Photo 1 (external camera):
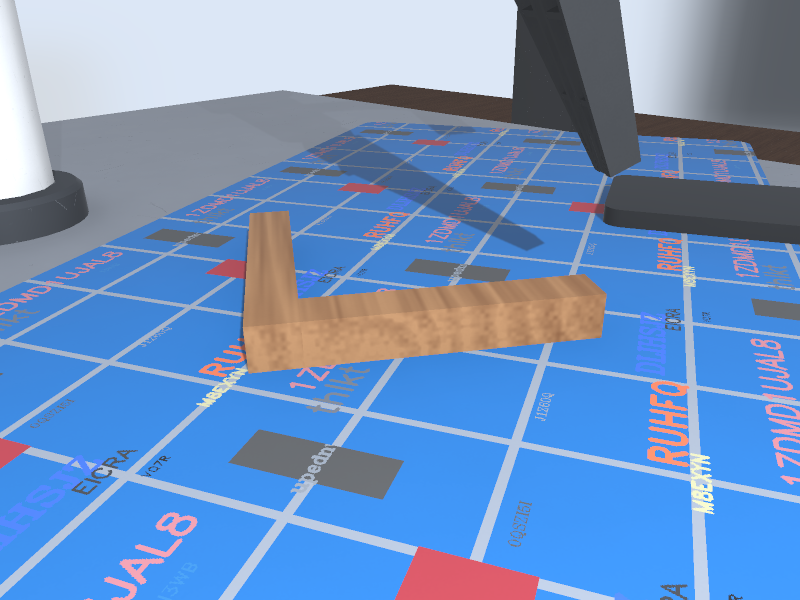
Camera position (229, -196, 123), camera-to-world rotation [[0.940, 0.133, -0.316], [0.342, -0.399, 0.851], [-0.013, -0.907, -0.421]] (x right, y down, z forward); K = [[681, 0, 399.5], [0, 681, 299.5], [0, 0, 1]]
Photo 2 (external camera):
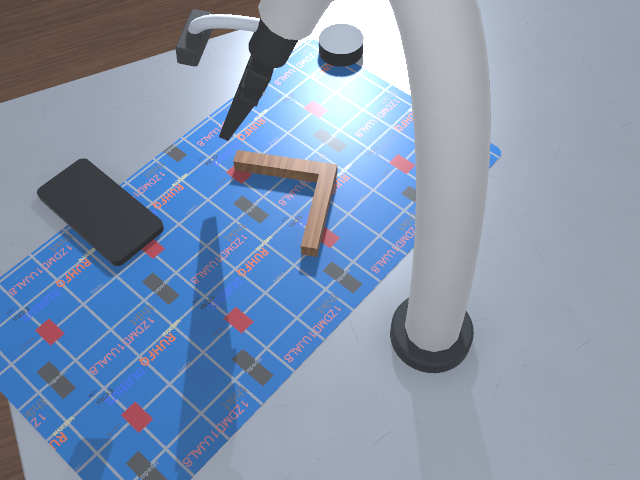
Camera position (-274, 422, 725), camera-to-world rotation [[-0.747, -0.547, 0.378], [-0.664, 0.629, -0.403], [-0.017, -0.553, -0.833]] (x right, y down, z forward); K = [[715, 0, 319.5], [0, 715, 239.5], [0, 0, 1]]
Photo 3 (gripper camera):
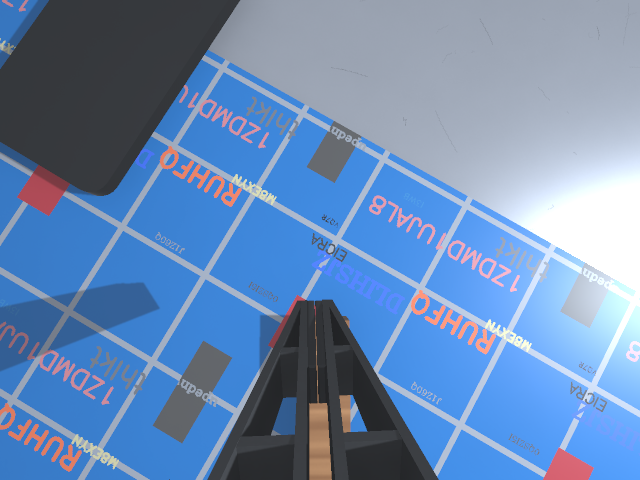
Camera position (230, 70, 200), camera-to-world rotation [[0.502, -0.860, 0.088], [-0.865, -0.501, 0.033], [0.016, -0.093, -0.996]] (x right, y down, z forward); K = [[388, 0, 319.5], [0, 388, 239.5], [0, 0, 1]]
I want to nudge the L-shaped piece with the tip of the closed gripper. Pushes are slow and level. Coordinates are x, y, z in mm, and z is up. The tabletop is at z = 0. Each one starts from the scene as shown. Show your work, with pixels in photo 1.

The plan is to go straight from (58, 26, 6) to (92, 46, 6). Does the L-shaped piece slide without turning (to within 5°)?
Center of mass: (349, 294)
Path: (206, 289) to (299, 281)
Looking along the push, its line passes 26 mm left of the center of mass.
Pushing on the left turns it clockwise.
Answer: No.

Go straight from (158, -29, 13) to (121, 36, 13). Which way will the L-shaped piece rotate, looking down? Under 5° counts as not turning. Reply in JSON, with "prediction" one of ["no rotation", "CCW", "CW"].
Center of mass: (349, 294)
Path: (373, 377) to (347, 283)
The line of the push goes through the center of mass.
That leaves almost no lever to turn it.
Answer: {"prediction": "no rotation"}

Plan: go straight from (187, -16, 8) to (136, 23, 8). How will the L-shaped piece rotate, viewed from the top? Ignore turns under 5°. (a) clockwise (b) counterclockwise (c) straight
Center of mass: (349, 294)
Path: (474, 387) to (372, 313)
The line of the push goes through the center of mass.
That leaves almost no lever to turn it.
Answer: c

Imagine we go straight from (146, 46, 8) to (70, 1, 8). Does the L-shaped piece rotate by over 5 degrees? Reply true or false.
Center of mass: (349, 294)
Path: (415, 294) to (193, 313)
Looking along the push, its line passes 2 mm left of the center of mass.
That leaves almost no lever to turn it.
Answer: false

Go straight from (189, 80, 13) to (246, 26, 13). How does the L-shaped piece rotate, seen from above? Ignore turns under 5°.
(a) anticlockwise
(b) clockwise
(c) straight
Center of mass: (349, 294)
Path: (533, 264) to (676, 340)
Looking along the push, its line passes 79 mm left of the center of mass.
Pushing on the left turns it clockwise.
Answer: b

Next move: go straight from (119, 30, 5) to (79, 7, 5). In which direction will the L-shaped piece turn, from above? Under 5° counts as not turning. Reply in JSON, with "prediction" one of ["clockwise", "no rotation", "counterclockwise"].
Center of mass: (349, 294)
Path: (340, 306) to (223, 316)
Looking along the push, its line passes 2 mm left of the center of mass.
That leaves almost no lever to turn it.
Answer: {"prediction": "no rotation"}

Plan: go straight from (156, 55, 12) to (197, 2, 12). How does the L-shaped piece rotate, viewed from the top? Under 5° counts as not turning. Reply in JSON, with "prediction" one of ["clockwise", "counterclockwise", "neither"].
Center of mass: (349, 294)
Path: (443, 278) to (517, 353)
Looking along the push, its line passes 39 mm left of the center of mass.
Pushing on the left turns it clockwise.
Answer: {"prediction": "clockwise"}

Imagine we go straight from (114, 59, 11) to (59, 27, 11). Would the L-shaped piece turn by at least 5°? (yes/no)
Center of mass: (349, 294)
Path: (356, 266) to (206, 278)
Looking along the push, its line passes 26 mm right of the center of mass.
Pushing on the right turns it counterclockwise.
Answer: yes
